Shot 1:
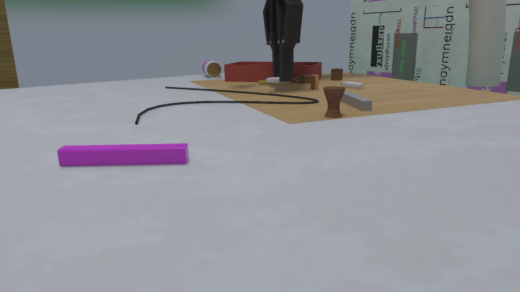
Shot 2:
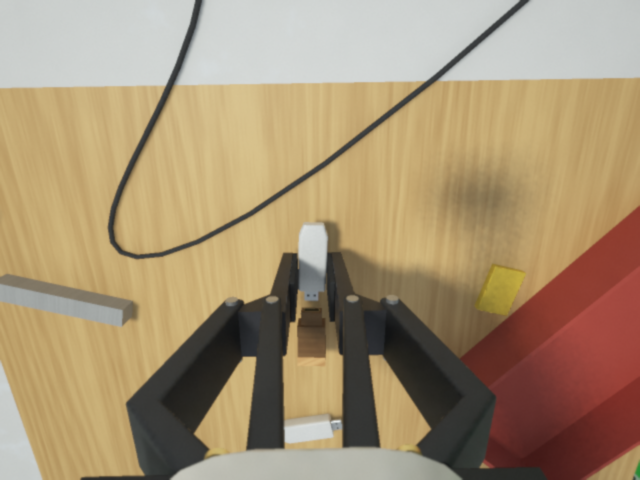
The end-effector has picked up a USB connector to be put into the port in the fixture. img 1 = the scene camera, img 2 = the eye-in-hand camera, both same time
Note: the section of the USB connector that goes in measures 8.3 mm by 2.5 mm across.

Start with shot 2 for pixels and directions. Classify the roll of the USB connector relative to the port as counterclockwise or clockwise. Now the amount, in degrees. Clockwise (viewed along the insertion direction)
Unclear from this view: somewhere between 12° clockwise and 19° counterclockwise. A closer look or another angle would help.

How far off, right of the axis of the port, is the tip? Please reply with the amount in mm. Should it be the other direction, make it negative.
-0.1

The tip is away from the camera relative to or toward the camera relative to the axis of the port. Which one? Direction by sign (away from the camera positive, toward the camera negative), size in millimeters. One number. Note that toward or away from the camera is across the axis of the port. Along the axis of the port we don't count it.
-0.7
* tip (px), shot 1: [293, 79]
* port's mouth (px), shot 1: [297, 79]
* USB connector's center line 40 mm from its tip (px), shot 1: [269, 80]
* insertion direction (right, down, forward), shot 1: [0.93, -0.11, 0.36]
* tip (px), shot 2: [311, 299]
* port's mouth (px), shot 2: [311, 309]
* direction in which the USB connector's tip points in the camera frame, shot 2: [-0.04, 0.95, 0.32]
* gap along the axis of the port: 6.6 mm
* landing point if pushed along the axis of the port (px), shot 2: [311, 310]
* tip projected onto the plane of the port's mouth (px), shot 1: [297, 79]
